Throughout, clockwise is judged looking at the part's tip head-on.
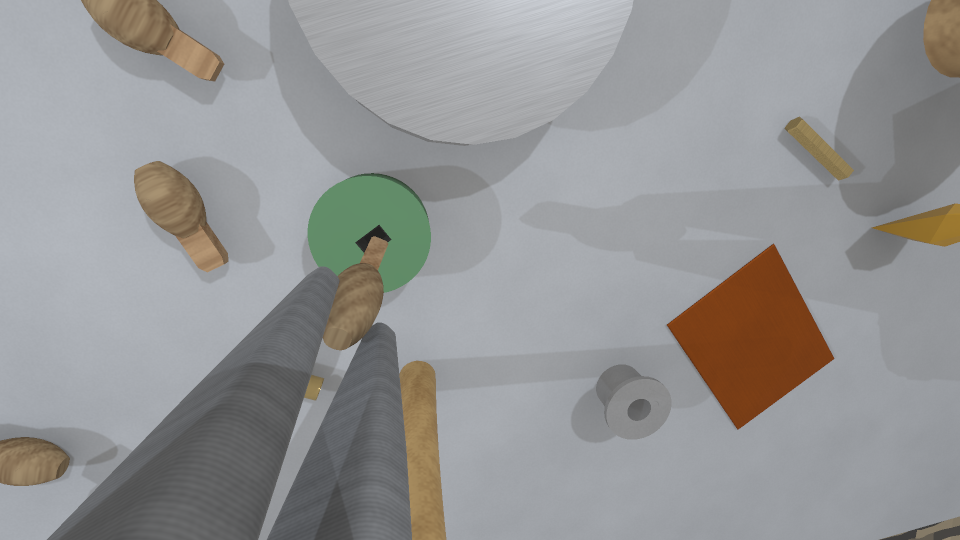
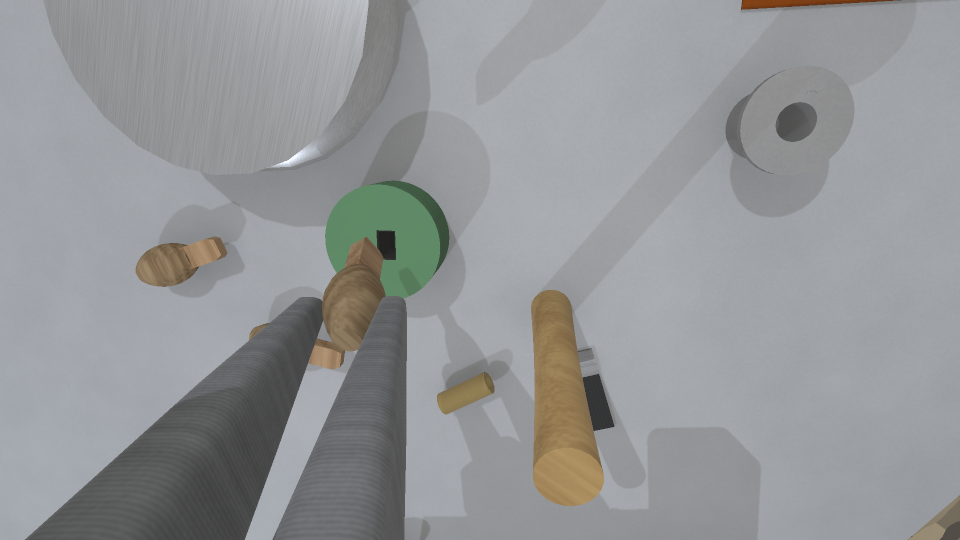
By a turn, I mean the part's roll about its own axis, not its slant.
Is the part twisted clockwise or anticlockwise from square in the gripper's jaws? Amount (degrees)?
29 deg clockwise
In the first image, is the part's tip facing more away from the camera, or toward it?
away
